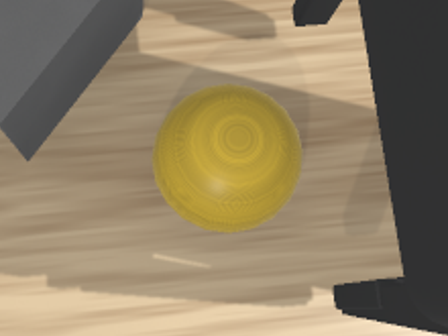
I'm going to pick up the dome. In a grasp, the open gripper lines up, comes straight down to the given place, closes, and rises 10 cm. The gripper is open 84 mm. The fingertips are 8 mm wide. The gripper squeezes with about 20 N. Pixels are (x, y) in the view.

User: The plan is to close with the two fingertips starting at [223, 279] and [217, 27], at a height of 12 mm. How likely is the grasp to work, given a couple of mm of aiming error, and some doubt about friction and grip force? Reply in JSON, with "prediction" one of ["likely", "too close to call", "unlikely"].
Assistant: {"prediction": "too close to call"}
